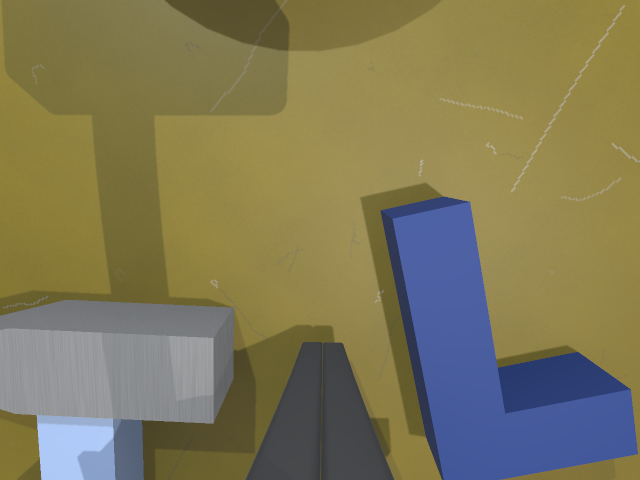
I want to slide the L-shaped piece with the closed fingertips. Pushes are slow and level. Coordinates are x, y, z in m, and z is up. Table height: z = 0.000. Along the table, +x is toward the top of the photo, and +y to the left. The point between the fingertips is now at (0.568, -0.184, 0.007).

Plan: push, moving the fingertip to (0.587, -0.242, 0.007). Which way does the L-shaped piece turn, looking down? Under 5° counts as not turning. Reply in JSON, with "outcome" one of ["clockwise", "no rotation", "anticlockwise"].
{"outcome": "clockwise"}
